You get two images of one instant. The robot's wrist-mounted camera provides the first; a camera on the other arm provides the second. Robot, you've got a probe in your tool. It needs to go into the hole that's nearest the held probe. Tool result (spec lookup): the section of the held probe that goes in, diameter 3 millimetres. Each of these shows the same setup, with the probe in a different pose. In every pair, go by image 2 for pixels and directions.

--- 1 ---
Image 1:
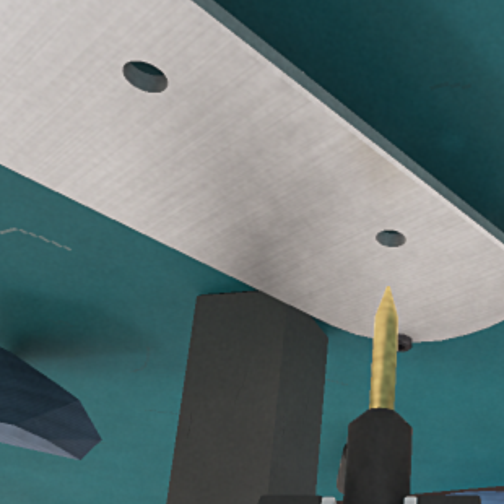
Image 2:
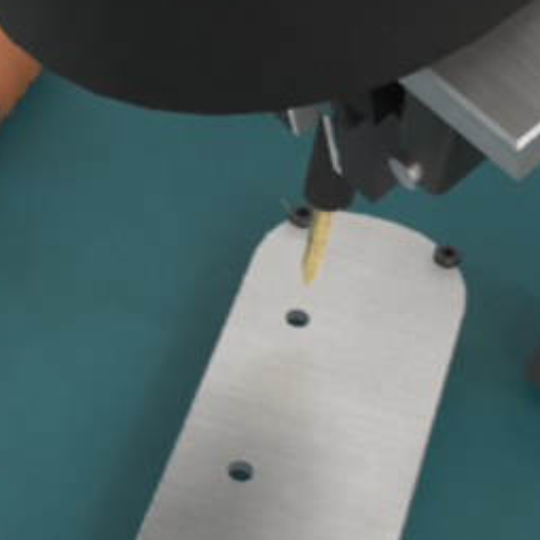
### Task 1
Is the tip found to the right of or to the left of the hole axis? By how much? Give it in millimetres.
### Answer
0 mm
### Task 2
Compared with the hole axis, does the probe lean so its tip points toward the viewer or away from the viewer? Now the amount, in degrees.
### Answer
0 degrees
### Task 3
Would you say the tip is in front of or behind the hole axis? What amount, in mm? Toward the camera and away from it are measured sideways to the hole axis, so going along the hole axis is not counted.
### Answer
0 mm
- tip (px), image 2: (305, 286)
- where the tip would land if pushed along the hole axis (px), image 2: (297, 318)
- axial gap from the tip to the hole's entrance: 7 mm

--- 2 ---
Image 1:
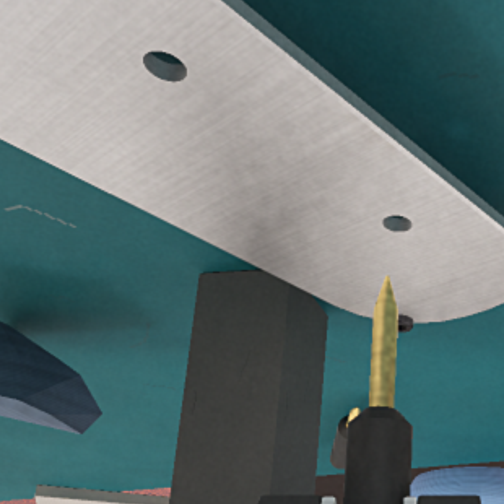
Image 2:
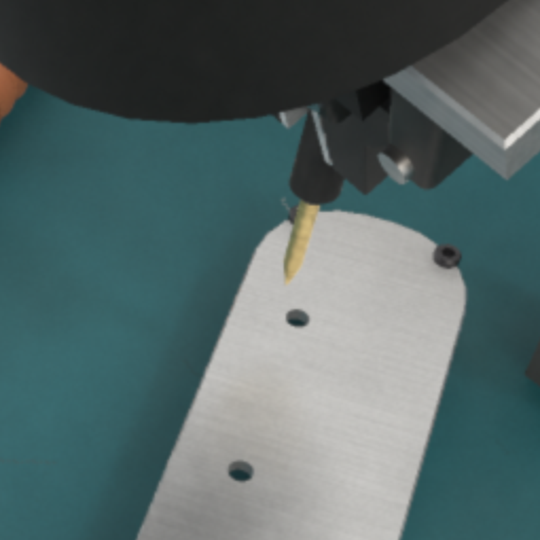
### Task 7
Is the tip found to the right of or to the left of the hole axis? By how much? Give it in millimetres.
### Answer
left, 3 mm
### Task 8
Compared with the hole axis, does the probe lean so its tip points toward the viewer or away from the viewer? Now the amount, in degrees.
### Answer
toward, 2 degrees
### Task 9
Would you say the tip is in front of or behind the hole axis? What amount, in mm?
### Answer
in front, 4 mm
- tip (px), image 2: (286, 284)
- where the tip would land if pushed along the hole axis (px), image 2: (275, 330)
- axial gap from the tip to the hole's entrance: 10 mm
